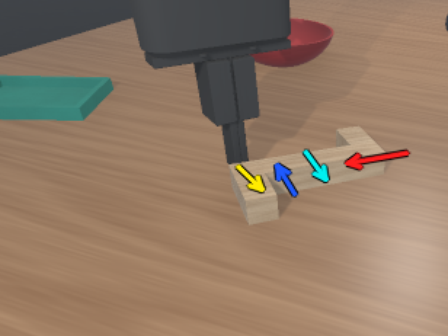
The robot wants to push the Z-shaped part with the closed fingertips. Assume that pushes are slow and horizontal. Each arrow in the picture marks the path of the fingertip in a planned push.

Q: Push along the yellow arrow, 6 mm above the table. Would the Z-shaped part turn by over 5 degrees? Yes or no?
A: Yes
